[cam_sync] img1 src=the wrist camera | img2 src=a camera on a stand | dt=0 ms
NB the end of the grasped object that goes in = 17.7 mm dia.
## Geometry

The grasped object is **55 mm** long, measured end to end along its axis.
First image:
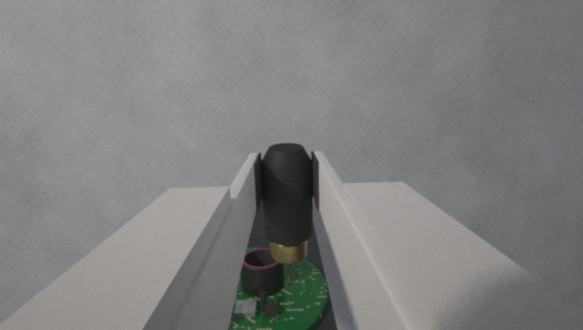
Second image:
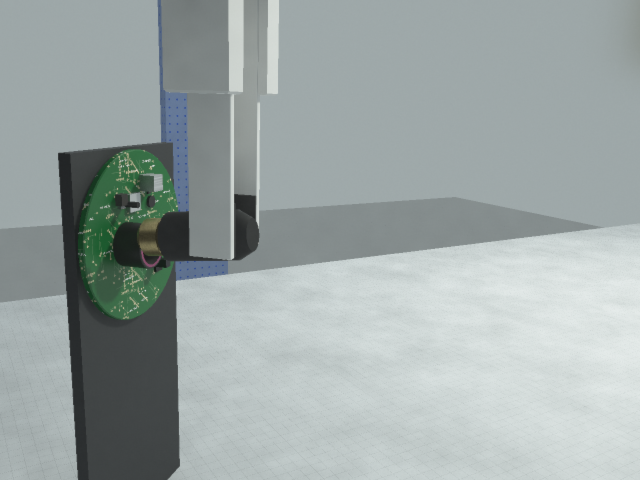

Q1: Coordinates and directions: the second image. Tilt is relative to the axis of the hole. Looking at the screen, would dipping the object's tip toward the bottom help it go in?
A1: No
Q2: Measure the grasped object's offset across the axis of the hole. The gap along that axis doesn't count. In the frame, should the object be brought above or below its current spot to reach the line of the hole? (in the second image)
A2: Below
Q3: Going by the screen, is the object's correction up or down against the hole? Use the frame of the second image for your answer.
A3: The correction is down on the screen.
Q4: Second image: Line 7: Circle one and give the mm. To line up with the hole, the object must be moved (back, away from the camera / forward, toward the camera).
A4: Back, away from the camera, 15.7 mm
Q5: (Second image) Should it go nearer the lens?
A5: No
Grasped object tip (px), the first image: [289, 256]
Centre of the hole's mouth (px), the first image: [261, 257]
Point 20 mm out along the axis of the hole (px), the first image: [259, 221]
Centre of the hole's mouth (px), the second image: [152, 246]
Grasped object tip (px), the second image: [144, 237]
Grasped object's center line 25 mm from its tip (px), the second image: [192, 236]
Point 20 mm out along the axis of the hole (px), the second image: [188, 250]
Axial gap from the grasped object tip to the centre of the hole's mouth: 4.3 mm
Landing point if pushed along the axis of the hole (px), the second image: [136, 236]
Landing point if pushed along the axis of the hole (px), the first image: [289, 264]
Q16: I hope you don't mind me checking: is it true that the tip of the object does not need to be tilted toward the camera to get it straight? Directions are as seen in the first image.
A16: No
